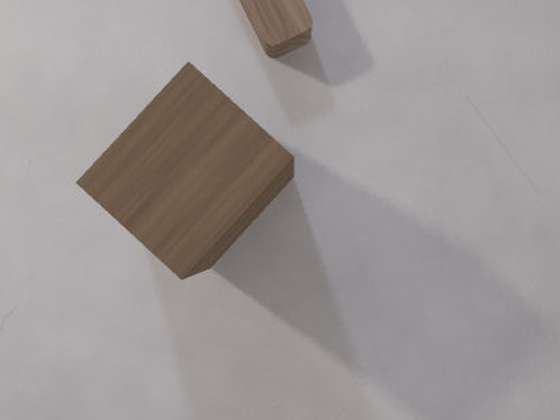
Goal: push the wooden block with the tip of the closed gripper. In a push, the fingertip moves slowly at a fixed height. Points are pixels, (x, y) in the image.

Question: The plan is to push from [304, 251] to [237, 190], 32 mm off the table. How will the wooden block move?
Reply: It slides, and turns counterclockwise by about 15° (seen from above).
